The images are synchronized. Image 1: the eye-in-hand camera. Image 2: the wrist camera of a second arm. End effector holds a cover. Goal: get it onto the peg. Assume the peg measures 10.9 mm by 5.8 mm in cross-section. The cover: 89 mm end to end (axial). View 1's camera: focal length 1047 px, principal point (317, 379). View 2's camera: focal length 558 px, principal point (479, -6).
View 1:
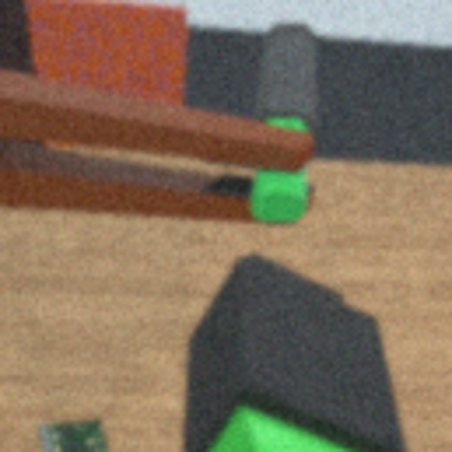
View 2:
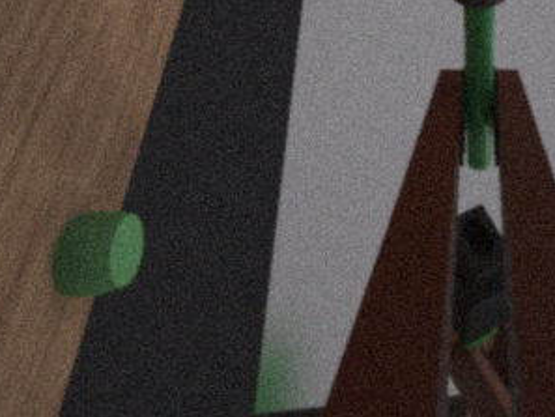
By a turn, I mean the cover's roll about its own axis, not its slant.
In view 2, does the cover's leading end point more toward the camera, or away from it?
toward
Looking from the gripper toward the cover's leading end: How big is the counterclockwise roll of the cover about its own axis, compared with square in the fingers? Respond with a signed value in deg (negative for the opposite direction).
-30
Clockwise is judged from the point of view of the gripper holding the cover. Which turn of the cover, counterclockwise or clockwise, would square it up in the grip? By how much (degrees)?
counterclockwise, 30°
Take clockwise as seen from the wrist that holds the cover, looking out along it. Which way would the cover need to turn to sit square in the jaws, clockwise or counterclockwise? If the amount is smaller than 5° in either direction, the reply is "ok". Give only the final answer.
counterclockwise
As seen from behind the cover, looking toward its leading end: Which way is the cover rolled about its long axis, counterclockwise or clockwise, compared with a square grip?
clockwise
